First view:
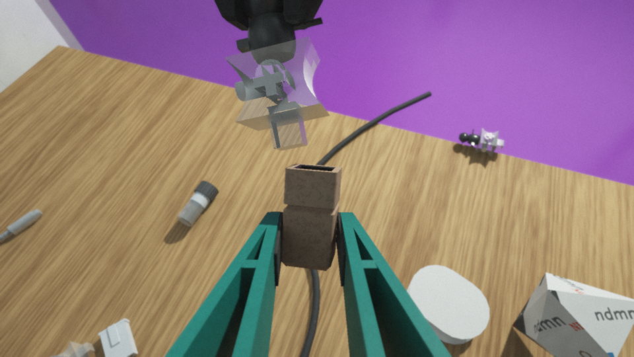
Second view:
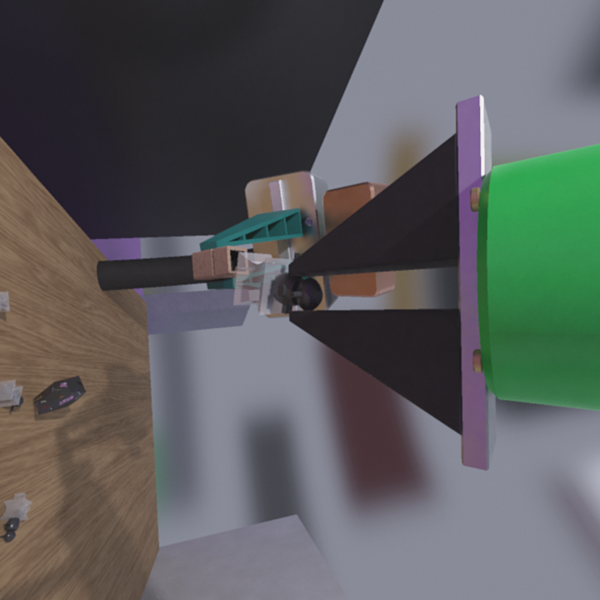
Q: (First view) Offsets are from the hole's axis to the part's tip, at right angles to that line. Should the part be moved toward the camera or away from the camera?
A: toward the camera

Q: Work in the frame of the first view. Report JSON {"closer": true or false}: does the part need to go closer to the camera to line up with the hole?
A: {"closer": true}

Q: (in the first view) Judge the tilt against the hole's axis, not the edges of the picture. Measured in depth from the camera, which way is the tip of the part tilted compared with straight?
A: Toward the camera

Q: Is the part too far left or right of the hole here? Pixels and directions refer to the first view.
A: left

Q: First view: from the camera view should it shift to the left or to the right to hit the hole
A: to the right

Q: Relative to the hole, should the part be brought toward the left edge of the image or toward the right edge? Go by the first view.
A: It should be brought toward the right edge.

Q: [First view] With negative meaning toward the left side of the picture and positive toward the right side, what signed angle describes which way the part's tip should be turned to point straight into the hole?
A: -13.5°
